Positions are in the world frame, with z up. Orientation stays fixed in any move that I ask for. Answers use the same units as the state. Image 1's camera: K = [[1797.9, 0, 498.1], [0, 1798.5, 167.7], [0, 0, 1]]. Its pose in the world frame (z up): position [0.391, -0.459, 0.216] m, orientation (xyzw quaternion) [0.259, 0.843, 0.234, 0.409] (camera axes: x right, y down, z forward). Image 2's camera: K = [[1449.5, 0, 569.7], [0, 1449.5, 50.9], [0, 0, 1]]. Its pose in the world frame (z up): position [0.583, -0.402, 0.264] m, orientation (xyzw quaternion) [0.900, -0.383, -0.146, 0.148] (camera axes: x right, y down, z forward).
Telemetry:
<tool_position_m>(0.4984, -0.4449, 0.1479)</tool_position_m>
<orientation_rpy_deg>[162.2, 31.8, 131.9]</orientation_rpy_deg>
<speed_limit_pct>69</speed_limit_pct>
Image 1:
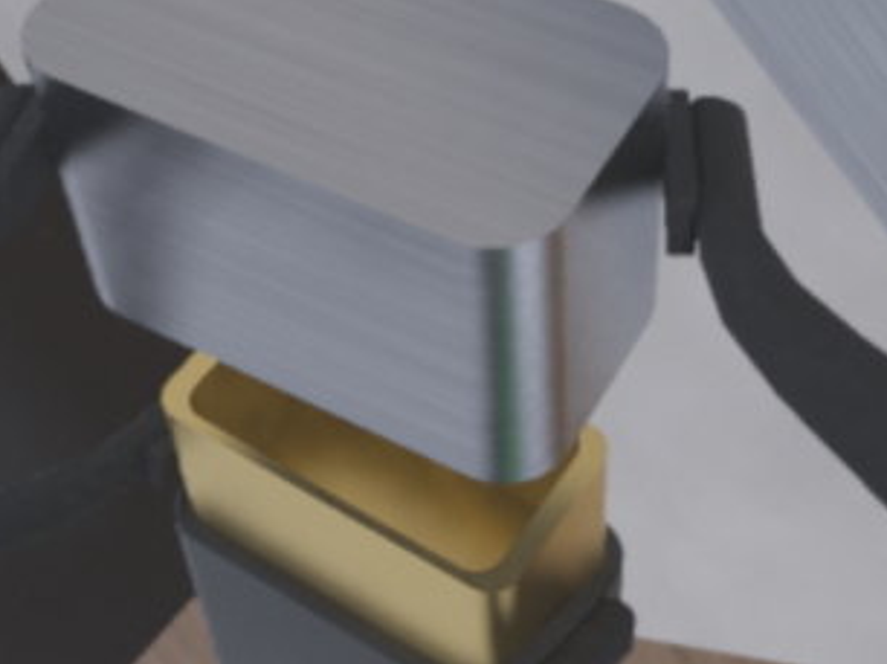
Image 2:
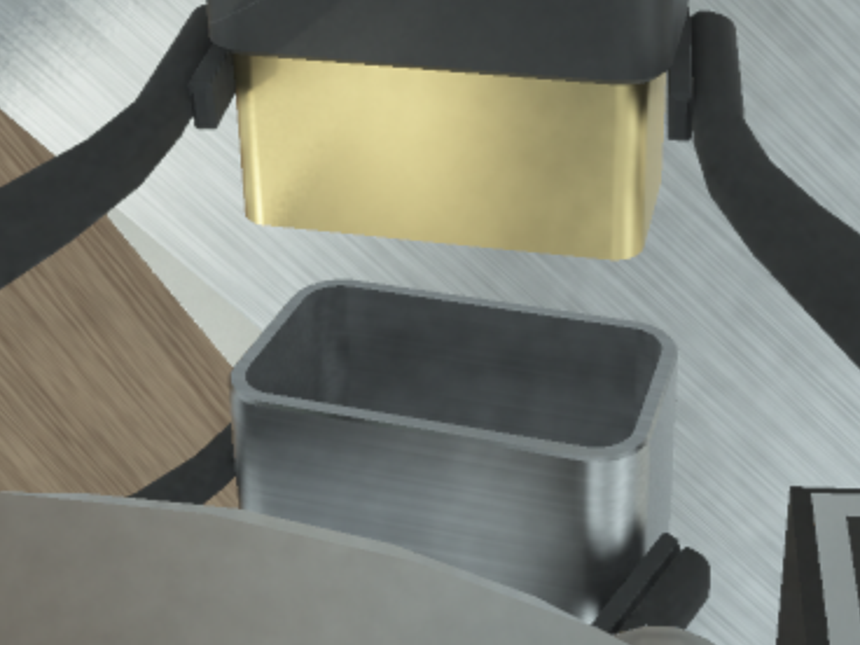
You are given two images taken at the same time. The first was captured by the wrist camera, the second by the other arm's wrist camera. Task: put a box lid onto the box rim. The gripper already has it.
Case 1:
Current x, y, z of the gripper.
(0.4984, -0.4449, 0.1479)

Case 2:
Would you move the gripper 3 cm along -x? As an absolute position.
(0.4684, -0.4449, 0.1479)
